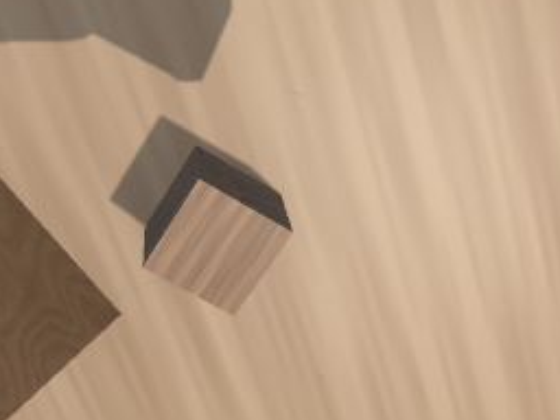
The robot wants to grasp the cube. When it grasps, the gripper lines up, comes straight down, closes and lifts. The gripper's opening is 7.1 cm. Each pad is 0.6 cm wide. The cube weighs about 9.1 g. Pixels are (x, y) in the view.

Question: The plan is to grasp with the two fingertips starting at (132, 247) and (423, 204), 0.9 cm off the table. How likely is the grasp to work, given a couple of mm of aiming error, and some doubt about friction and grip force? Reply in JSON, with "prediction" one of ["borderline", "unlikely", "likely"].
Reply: {"prediction": "borderline"}
